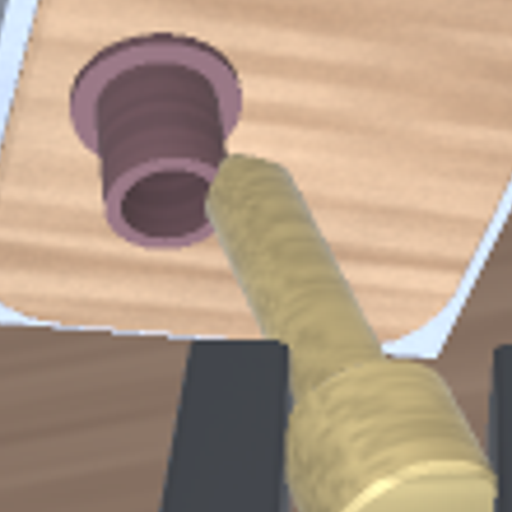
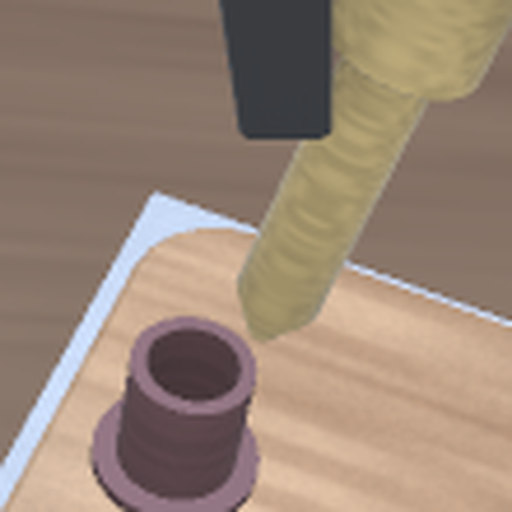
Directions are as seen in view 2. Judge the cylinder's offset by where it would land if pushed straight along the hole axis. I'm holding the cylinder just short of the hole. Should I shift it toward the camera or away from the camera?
I should shift it toward the camera.
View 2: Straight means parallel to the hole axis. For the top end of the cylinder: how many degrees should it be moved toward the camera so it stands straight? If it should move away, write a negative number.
+6°
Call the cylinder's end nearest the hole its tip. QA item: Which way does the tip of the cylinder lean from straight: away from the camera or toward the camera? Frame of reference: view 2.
The tip leans 6° toward the camera.
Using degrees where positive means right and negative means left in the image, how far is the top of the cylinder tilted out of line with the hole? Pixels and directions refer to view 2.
10°
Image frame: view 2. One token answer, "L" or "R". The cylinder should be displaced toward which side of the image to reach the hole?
L
